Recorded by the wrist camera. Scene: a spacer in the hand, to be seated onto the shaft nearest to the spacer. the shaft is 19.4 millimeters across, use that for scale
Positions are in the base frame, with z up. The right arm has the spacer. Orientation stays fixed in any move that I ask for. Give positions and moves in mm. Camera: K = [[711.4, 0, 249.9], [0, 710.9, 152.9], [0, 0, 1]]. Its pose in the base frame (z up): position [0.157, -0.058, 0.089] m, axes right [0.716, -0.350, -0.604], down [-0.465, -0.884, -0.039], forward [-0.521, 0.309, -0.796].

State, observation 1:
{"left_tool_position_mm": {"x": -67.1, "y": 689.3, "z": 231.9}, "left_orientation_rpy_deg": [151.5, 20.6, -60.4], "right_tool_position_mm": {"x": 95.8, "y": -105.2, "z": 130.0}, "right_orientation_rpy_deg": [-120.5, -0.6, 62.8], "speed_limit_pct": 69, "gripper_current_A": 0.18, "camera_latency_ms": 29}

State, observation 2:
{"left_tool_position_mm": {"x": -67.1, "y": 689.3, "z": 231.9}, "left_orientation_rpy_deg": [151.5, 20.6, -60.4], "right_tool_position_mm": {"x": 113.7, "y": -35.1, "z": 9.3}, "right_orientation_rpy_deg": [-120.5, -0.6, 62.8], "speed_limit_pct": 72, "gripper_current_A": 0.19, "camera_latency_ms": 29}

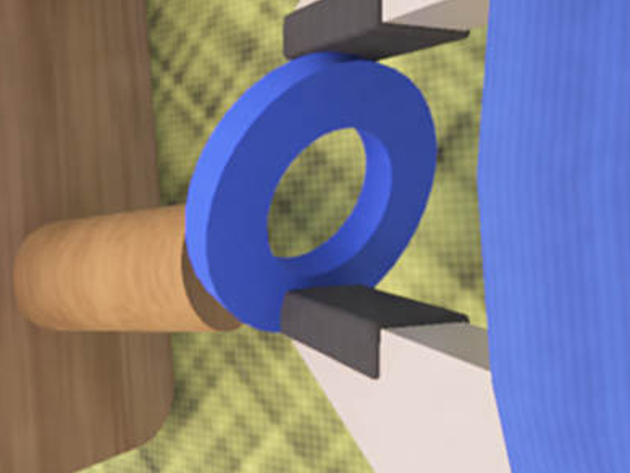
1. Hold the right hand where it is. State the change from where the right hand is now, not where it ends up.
{"x": 0.0, "y": 0.0, "z": 0.0}
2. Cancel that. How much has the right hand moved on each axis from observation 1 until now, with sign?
{"x": 17.9, "y": 70.1, "z": -120.7}
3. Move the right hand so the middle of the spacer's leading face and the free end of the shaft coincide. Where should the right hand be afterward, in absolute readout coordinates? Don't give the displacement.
{"x": 93.2, "y": -37.6, "z": 4.7}
